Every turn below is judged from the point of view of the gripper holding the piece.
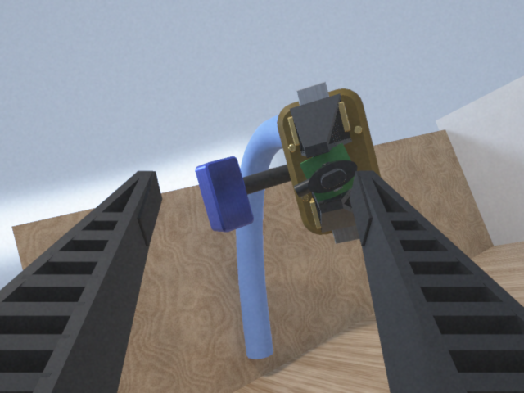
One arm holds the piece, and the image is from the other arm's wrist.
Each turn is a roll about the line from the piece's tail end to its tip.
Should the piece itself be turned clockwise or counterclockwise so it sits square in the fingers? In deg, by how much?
11.7° counterclockwise
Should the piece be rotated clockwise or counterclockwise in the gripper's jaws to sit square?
Counterclockwise
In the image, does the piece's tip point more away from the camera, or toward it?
Toward
